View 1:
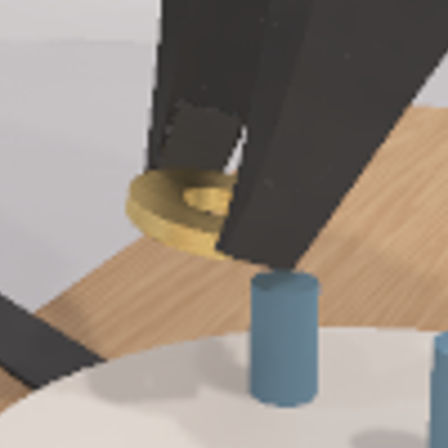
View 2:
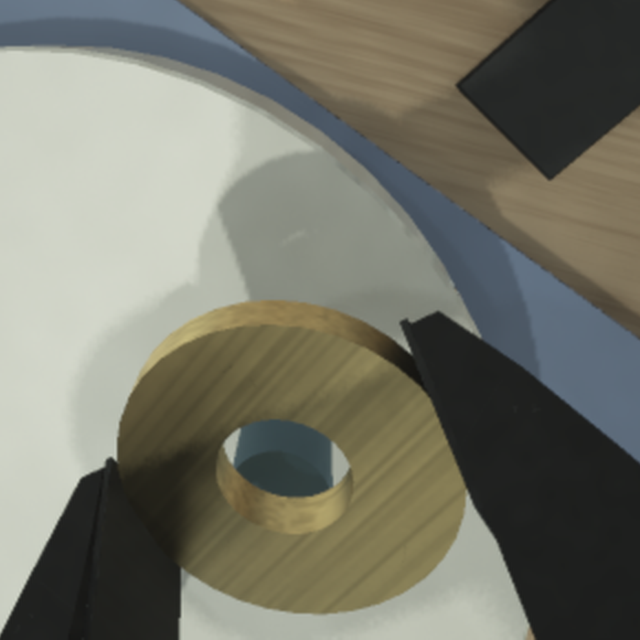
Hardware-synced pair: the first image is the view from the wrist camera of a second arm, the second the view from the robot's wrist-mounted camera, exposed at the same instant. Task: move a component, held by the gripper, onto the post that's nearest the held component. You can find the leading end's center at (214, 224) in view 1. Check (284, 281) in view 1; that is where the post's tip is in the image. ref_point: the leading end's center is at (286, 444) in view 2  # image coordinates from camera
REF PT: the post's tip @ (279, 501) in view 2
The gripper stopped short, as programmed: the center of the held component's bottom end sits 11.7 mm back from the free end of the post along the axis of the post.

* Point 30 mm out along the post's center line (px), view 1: (286, 148)
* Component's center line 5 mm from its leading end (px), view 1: (218, 203)
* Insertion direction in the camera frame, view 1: [0.03, 0.97, 0.26]
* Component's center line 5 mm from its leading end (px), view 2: (283, 475)
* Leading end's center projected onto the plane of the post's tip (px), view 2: (291, 397)
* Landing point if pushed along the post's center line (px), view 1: (214, 274)
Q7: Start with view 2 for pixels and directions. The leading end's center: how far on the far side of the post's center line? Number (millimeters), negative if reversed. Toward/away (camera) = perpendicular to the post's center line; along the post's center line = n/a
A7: -15.6
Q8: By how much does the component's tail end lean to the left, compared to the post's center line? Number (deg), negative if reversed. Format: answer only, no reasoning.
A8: 0
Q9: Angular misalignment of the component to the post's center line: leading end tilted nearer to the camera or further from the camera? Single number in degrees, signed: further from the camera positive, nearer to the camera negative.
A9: -10
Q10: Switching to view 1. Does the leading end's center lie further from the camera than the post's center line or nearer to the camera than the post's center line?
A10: Further
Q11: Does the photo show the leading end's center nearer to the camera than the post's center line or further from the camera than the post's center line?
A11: Further
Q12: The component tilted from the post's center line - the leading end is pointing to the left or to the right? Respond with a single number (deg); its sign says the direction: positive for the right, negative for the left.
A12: -10
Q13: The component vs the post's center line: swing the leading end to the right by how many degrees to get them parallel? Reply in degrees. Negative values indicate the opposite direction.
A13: 10
